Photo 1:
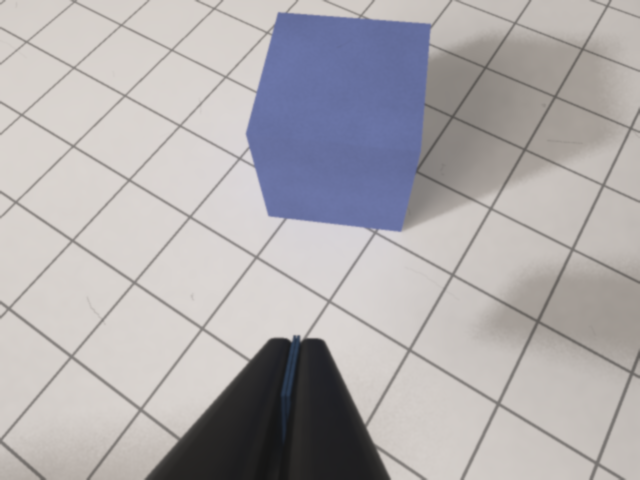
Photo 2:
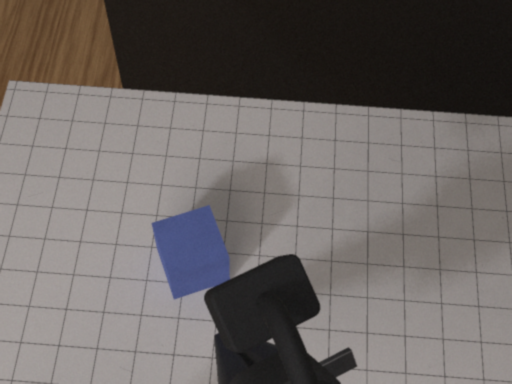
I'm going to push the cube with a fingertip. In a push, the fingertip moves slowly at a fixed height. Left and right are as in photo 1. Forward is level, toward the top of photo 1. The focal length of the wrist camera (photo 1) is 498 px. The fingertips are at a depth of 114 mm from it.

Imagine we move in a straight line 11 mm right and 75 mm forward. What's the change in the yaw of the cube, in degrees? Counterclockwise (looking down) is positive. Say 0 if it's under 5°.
0
